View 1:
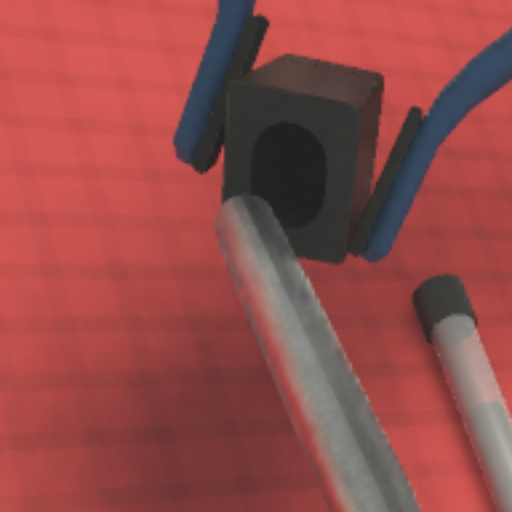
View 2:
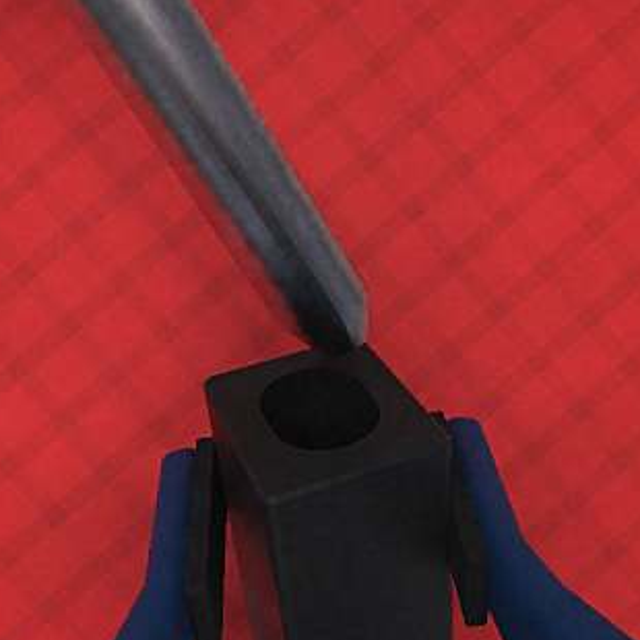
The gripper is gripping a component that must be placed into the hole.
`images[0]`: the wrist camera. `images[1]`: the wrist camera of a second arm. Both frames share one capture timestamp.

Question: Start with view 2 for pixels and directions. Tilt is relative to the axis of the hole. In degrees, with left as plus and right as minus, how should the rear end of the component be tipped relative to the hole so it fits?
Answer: -25°
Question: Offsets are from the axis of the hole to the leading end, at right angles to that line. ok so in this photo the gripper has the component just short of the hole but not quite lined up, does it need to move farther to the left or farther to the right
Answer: farther to the left
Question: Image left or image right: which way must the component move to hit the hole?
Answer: Image left
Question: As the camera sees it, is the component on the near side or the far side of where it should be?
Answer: the far side
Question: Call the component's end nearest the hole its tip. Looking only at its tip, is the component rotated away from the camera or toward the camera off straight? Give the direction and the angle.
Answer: Toward the camera, 5°
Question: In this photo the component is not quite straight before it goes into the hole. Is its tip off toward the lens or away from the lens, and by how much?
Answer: Toward the lens, 5°
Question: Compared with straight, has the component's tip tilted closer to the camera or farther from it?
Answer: Closer to the camera.
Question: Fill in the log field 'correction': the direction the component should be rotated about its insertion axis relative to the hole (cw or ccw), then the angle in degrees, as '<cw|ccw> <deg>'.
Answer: cw 15
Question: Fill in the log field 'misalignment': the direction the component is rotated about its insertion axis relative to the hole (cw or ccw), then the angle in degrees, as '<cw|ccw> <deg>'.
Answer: ccw 15
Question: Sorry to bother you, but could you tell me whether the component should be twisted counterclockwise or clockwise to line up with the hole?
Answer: Clockwise
